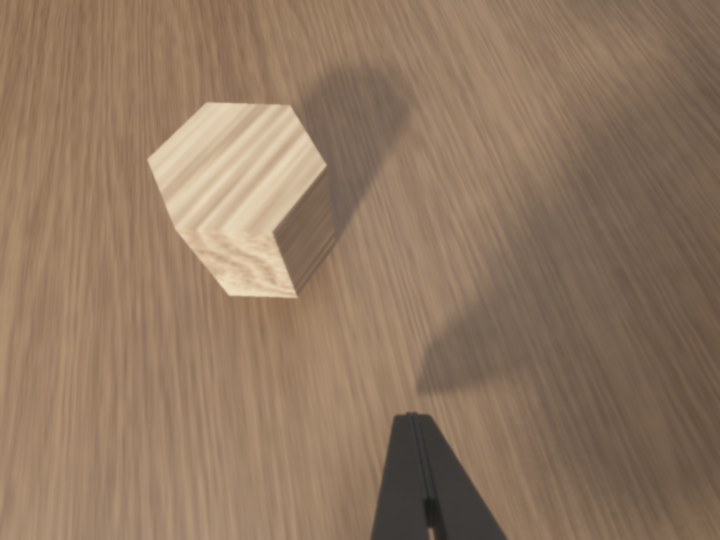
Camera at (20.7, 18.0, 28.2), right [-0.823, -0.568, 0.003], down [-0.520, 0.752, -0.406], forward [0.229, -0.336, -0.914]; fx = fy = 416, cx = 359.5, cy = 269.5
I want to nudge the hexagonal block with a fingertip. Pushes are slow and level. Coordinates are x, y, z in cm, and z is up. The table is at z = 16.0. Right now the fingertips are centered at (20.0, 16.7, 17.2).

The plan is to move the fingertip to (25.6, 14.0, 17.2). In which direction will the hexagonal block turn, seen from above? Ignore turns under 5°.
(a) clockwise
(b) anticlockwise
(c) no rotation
b
